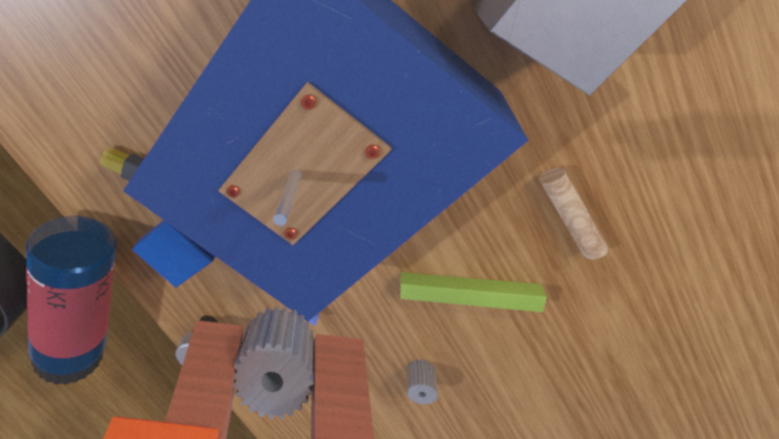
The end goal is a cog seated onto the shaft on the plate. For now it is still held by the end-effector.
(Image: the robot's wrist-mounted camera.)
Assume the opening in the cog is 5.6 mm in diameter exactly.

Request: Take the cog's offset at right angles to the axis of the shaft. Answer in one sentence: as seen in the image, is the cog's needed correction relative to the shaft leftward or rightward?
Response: Its needed correction is leftward.
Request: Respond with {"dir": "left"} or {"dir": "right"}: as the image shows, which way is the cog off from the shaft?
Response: {"dir": "right"}
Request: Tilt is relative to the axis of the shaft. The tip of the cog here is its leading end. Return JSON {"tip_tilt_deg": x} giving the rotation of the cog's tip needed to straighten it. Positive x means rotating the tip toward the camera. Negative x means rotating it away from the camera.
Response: {"tip_tilt_deg": 20}
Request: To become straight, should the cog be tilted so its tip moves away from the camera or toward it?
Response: It should be tilted so its tip moves toward the camera.
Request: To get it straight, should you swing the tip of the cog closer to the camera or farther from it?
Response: closer
